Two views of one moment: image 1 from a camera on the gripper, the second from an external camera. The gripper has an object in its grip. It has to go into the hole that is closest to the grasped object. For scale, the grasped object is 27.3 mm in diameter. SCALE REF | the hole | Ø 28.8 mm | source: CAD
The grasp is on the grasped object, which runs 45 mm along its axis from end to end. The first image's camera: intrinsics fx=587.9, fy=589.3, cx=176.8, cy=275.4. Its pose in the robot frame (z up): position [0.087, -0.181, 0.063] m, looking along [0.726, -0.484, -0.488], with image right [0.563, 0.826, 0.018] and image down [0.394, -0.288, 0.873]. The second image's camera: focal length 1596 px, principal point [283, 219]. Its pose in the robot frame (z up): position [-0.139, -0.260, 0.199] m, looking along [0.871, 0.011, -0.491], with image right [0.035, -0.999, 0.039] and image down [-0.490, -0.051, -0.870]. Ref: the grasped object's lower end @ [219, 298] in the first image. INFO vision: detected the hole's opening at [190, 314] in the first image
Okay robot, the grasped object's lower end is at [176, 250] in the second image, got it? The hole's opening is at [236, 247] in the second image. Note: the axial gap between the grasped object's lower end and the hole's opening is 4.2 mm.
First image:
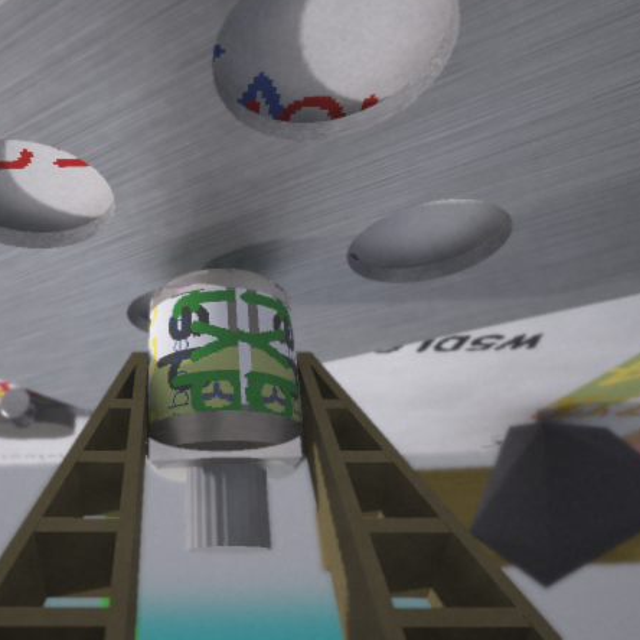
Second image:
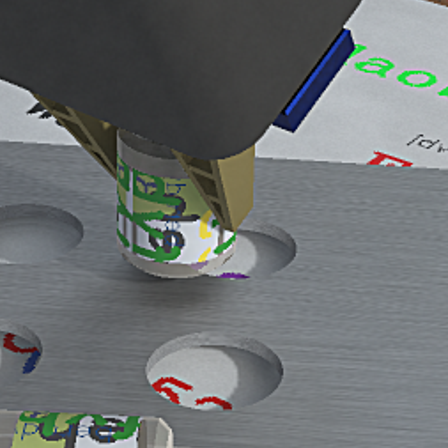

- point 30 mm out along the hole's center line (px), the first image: [195, 449]
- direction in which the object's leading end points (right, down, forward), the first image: [0.00, -0.87, 0.49]
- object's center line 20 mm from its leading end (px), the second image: [178, 175]
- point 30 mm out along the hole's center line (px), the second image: [239, 133]
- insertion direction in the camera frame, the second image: [-0.04, 0.87, 0.49]
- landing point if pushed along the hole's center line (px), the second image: [176, 266]
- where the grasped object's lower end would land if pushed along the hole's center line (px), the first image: [218, 279]
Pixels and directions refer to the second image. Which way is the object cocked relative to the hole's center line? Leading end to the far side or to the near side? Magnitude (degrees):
far side, 1°
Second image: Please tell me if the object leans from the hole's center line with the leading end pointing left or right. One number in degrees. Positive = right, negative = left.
-1
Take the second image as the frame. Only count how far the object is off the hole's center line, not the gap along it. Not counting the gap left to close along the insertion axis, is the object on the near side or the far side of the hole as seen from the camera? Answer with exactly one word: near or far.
near
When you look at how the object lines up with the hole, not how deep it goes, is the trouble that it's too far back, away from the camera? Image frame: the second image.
No
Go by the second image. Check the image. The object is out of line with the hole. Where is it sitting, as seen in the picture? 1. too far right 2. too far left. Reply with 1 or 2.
2
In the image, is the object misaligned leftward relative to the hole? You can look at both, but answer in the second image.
Yes
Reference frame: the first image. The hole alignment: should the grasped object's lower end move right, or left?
left
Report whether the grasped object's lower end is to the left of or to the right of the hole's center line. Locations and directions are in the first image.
right
